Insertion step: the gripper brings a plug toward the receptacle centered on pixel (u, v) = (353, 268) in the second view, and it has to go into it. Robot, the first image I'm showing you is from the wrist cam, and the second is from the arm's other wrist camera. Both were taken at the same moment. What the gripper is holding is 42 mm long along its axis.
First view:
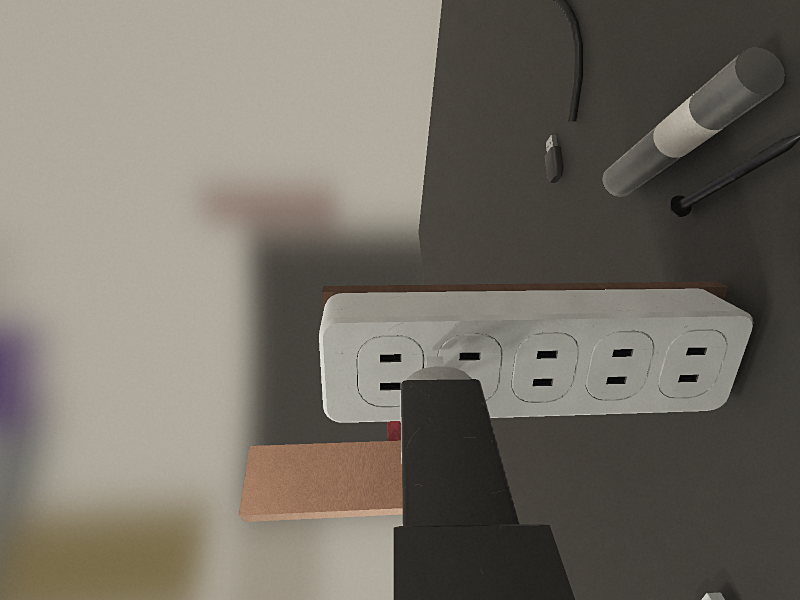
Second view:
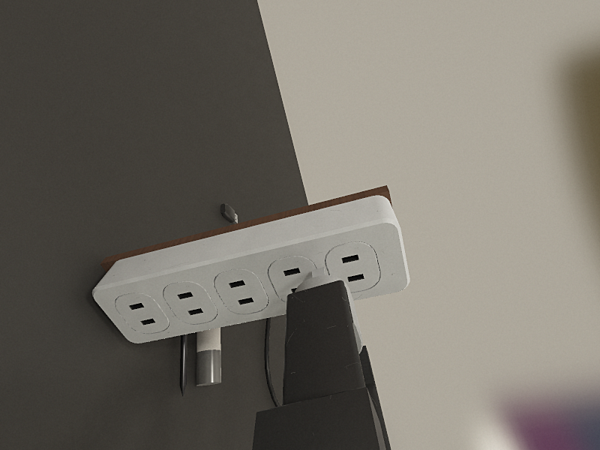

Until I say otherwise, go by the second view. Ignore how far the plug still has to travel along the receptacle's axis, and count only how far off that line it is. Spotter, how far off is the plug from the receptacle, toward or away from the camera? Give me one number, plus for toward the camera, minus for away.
-4 mm
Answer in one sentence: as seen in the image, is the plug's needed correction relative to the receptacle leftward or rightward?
Its needed correction is rightward.
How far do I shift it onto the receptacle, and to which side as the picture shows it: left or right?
16 mm to the right
